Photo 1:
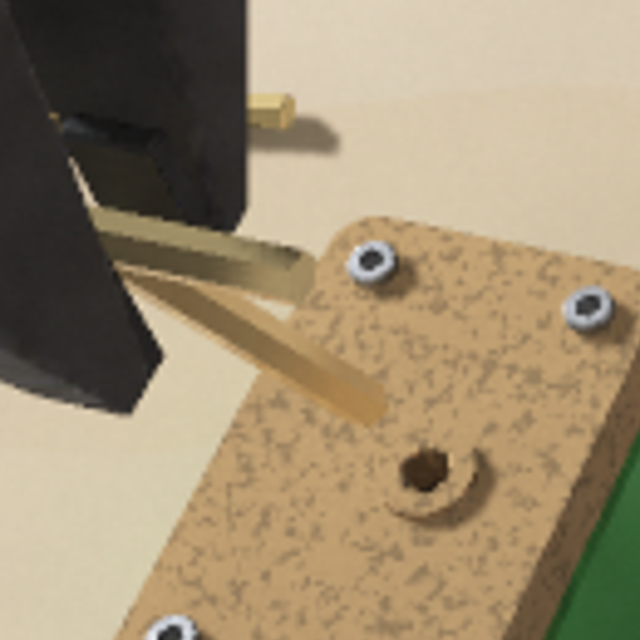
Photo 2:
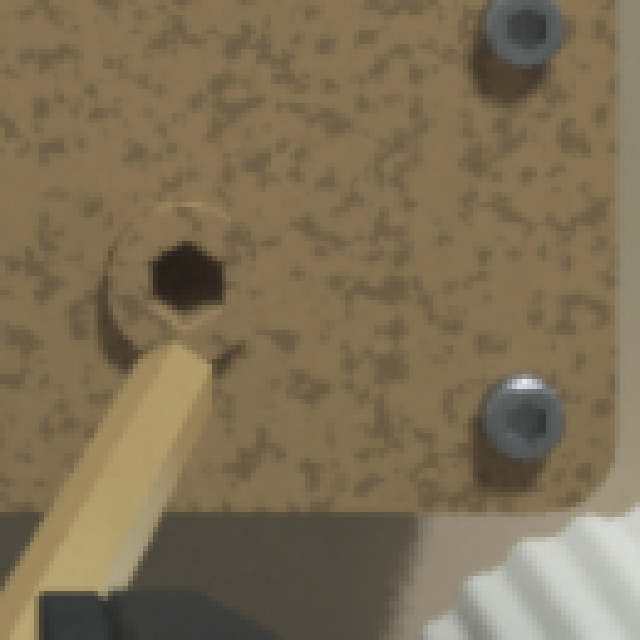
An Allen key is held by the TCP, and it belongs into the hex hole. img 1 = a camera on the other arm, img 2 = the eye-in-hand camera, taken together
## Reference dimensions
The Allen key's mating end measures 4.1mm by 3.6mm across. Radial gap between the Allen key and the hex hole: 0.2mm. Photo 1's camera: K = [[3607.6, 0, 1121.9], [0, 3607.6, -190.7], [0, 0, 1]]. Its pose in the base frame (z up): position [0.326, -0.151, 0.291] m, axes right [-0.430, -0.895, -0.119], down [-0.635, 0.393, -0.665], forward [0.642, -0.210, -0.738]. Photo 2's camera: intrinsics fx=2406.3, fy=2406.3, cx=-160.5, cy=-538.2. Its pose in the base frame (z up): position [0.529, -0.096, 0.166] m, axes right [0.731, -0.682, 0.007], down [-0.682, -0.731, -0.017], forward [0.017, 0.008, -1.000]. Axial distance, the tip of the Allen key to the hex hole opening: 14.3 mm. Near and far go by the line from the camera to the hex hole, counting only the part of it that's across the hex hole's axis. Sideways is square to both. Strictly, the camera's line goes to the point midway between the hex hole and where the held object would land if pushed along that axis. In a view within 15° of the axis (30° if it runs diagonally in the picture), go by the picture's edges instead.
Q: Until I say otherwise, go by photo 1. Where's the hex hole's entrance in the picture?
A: (425, 470)
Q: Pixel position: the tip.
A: (367, 405)
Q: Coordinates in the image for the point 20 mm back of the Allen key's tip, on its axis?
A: (263, 340)
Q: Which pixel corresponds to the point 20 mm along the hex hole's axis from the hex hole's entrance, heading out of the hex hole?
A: (361, 340)
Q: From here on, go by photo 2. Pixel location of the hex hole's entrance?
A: (185, 285)
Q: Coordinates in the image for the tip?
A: (176, 381)
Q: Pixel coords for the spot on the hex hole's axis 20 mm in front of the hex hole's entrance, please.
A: (250, 424)
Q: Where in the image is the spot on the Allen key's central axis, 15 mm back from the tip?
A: (113, 498)
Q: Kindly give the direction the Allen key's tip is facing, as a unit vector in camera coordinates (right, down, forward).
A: [0.31, 0.02, 0.95]
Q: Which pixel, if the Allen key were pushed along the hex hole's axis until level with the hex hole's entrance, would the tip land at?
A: (138, 287)
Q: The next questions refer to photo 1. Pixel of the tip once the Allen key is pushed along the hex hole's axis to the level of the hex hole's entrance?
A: (413, 496)
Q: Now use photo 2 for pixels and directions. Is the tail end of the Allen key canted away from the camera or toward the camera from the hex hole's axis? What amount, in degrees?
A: 8.1° toward
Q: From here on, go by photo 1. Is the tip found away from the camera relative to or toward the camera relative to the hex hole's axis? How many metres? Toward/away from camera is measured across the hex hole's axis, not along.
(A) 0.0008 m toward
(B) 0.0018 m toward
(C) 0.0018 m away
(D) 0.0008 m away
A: B
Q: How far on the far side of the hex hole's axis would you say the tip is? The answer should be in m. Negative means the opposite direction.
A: -0.0018
